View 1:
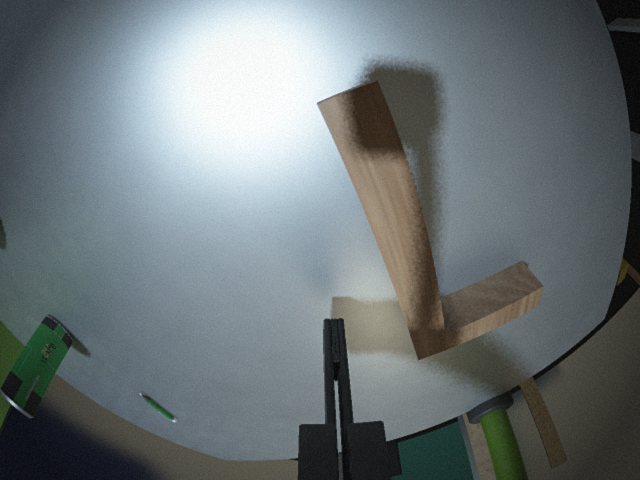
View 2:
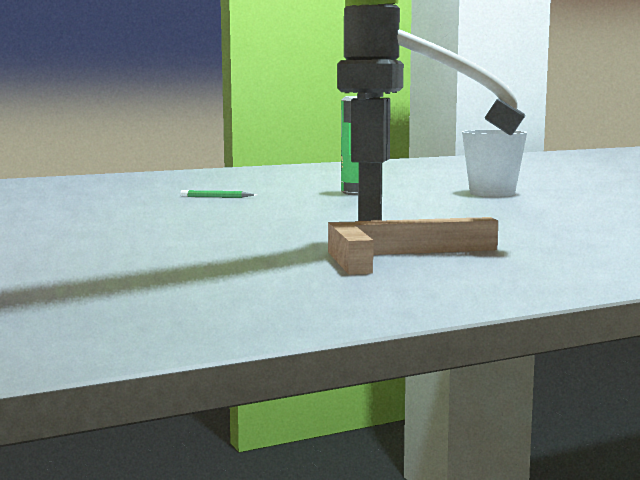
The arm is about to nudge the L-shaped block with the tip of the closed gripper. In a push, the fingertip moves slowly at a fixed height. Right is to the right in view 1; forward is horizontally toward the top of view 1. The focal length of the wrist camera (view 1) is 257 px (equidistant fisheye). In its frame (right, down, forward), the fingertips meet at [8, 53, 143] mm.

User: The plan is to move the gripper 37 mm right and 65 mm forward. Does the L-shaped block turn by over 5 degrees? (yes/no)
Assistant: yes

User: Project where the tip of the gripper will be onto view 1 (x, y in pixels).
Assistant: [418, 234]

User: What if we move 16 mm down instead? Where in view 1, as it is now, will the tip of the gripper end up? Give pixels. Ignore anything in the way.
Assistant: [331, 310]

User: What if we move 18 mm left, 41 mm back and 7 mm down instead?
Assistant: [305, 357]

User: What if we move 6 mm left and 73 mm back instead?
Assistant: [321, 384]

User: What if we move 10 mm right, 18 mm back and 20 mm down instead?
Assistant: [345, 323]

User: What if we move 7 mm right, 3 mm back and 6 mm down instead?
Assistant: [343, 325]

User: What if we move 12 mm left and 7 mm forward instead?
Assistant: [312, 323]
